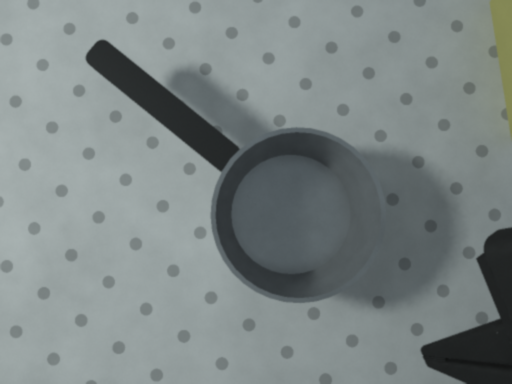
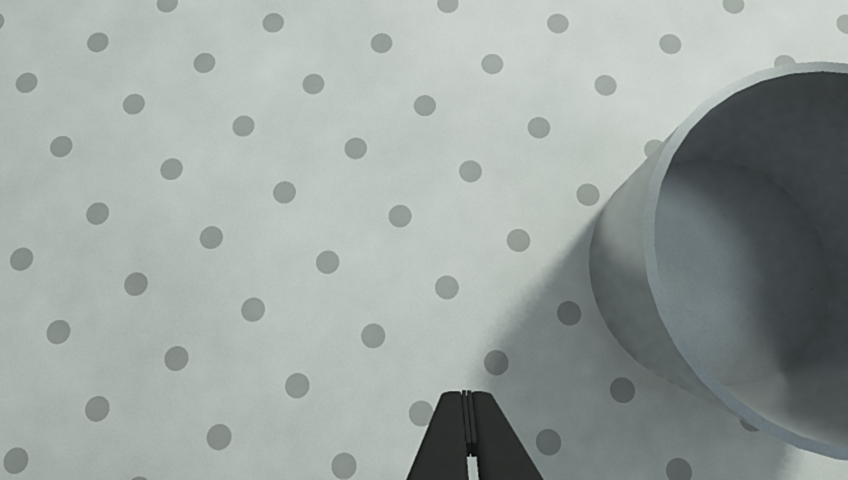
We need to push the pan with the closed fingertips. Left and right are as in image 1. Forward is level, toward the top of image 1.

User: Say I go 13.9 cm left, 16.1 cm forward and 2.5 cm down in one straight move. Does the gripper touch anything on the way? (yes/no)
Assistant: yes
